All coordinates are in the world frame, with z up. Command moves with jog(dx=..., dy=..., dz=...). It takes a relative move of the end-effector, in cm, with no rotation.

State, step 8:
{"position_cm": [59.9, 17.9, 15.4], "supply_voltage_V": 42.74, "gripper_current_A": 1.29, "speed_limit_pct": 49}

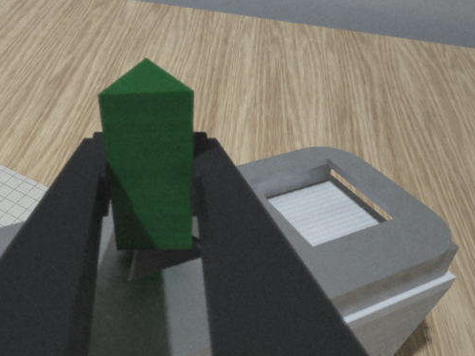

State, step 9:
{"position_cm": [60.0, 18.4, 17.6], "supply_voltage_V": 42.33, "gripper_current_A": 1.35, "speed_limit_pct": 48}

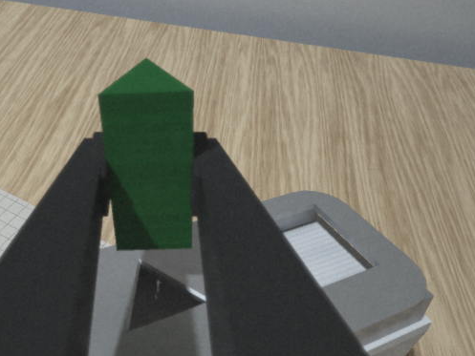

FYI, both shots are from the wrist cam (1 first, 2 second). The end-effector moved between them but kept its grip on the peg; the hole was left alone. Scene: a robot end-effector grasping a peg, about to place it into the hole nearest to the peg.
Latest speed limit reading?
48%

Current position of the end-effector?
[60.0, 18.4, 17.6]

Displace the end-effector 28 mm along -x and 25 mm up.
jog(dx=-2.8, dy=0.0, dz=2.5)
